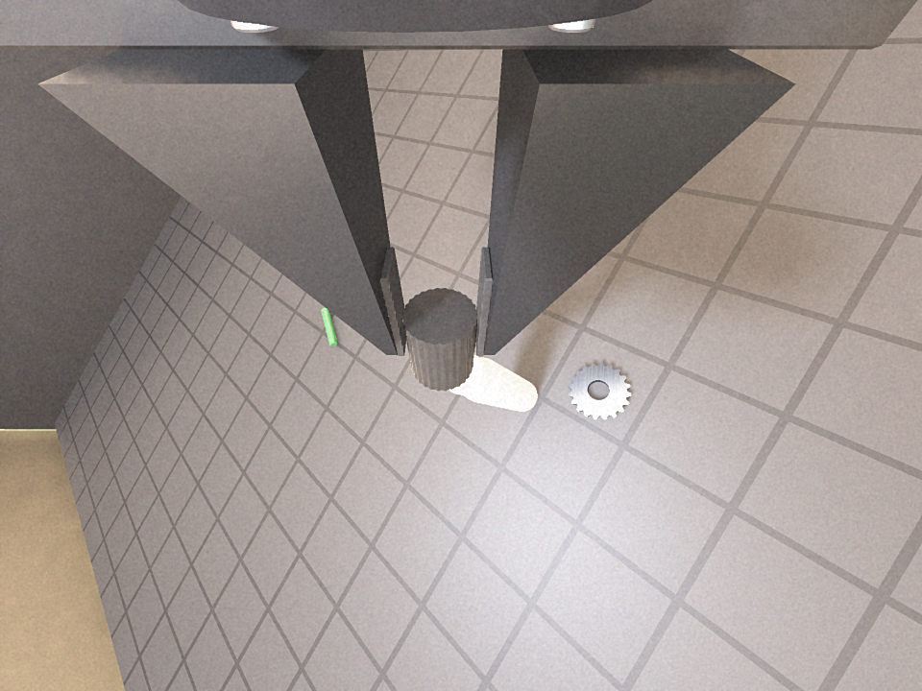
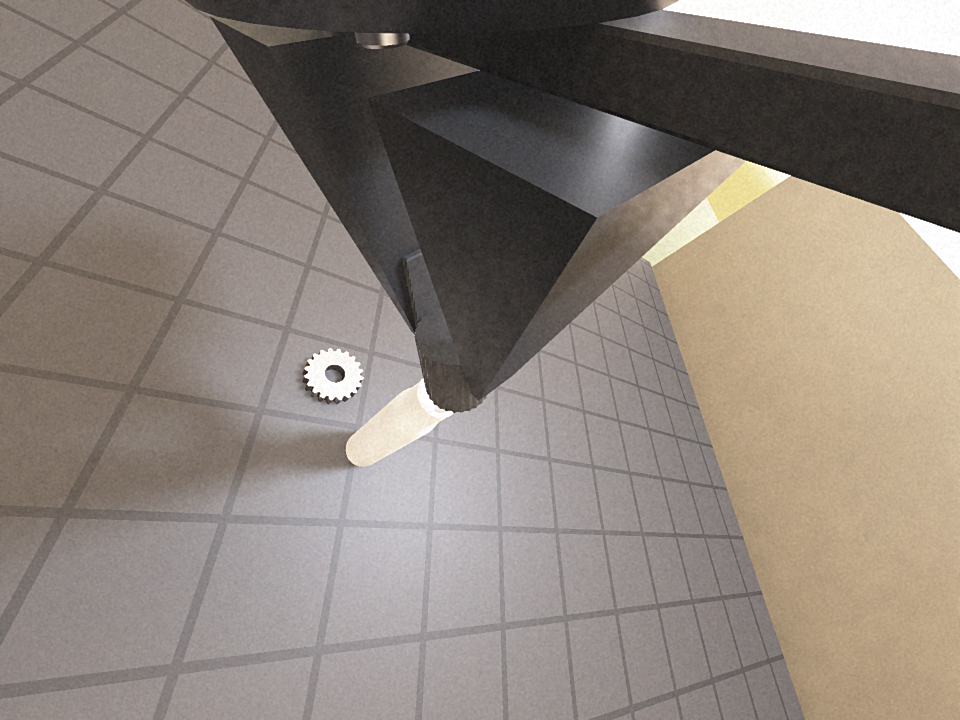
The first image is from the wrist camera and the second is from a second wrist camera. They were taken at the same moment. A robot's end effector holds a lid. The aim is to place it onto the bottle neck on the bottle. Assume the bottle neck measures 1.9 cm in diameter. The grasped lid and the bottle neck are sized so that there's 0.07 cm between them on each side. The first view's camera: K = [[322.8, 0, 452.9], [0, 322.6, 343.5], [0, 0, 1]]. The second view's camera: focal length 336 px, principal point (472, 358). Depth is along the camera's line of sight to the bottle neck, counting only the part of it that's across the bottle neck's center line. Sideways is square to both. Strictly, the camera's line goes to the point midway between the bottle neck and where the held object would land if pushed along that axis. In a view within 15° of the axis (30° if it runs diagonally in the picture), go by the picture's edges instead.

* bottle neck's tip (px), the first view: (461, 372)
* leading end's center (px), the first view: (442, 363)
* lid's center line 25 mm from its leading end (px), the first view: (440, 322)
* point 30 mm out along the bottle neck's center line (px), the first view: (426, 358)
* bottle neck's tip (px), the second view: (438, 395)
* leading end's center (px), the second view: (457, 383)
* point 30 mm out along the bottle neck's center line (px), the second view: (478, 366)
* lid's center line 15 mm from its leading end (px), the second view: (456, 359)
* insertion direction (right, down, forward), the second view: [-0.53, 0.41, 0.74]
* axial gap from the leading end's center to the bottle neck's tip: 16.4 mm
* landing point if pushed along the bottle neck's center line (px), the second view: (437, 397)
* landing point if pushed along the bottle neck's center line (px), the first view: (459, 370)
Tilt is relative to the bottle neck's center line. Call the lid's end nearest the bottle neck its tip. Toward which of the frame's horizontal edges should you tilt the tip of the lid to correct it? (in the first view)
Toward the top edge
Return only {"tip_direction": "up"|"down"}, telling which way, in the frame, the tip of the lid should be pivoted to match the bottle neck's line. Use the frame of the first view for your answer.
{"tip_direction": "up"}
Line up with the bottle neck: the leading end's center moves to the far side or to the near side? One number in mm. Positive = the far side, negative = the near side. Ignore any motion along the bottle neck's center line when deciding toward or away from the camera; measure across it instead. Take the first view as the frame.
-1.1
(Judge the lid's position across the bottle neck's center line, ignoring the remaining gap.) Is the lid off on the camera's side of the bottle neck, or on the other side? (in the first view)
the other side
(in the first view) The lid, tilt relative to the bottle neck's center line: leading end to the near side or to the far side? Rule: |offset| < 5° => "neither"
far side
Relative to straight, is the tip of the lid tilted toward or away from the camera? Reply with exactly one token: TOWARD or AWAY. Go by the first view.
AWAY
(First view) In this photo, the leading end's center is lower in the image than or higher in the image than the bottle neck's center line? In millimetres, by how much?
higher, 0.5 mm
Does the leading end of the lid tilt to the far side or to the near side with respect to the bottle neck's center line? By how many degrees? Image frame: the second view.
far side, 19.2°
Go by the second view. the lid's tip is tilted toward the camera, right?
no
